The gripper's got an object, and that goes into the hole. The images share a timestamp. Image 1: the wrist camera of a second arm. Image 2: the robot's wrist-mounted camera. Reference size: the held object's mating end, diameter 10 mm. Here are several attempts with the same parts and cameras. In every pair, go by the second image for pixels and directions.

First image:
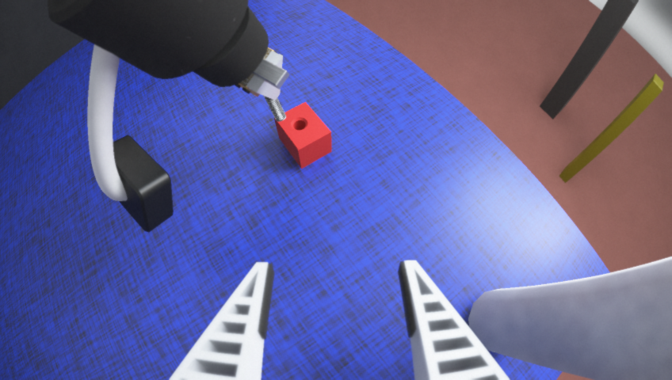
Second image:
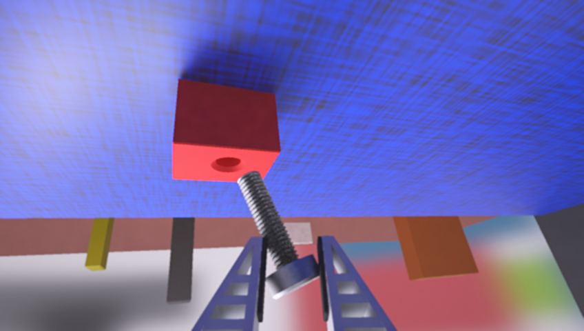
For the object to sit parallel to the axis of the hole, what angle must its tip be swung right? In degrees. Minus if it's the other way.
20

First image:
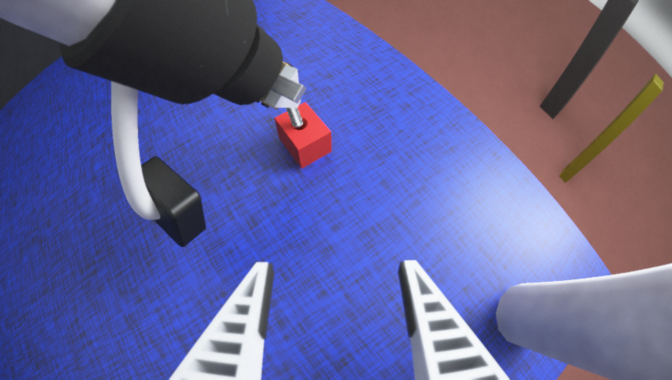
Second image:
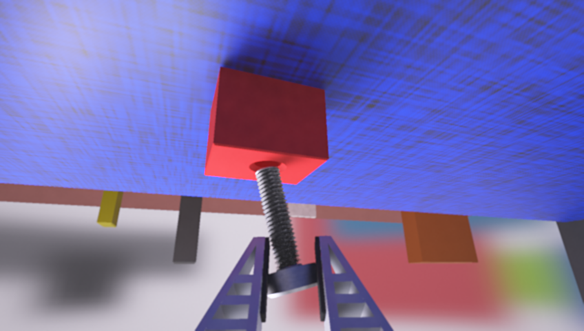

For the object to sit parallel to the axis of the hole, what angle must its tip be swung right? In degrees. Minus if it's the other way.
13

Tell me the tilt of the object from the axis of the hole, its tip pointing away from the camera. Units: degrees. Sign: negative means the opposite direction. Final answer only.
1
